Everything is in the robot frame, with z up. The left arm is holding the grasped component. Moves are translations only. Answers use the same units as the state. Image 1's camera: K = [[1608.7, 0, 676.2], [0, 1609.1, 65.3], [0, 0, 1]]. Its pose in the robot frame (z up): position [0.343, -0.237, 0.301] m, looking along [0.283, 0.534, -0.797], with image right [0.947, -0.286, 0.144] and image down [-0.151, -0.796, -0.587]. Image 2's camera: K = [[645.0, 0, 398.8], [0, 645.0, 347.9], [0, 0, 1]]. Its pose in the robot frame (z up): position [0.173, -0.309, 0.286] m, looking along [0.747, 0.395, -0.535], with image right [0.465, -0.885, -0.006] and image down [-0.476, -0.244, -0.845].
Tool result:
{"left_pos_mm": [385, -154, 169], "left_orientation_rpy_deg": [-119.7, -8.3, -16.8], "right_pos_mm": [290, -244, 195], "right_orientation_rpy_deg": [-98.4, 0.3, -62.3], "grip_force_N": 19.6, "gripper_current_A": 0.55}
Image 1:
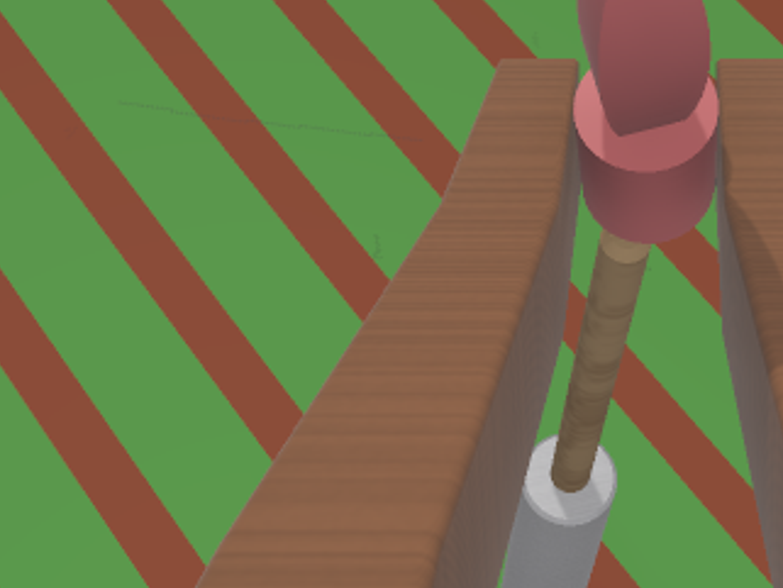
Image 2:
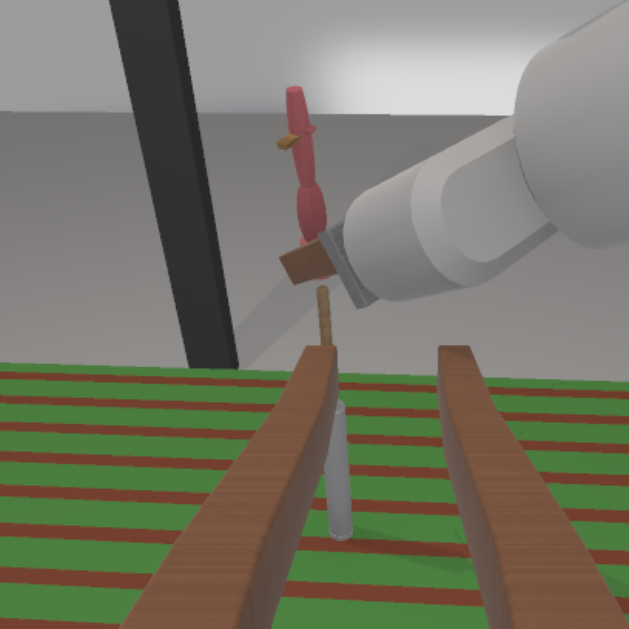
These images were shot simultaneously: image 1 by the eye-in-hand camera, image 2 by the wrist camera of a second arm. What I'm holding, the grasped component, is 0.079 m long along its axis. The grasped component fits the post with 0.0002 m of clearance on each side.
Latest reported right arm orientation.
[-98.4, 0.3, -62.3]
